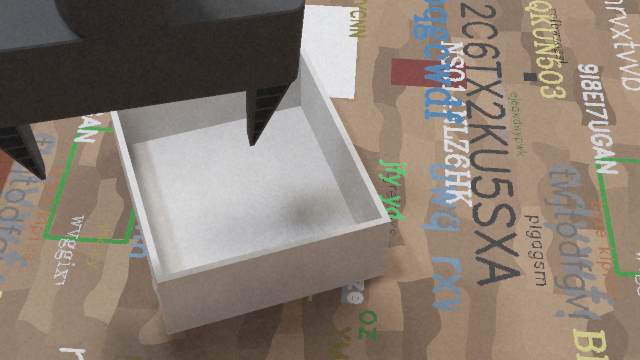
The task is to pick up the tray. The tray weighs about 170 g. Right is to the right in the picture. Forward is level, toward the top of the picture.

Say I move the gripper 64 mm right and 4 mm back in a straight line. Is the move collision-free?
Yes
